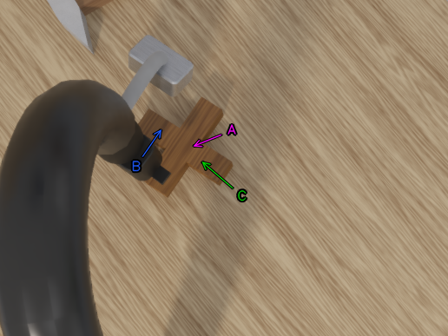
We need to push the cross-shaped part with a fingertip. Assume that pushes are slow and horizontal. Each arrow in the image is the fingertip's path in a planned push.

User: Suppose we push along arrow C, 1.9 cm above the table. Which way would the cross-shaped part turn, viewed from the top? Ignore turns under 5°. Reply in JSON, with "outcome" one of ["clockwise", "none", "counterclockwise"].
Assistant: {"outcome": "none"}
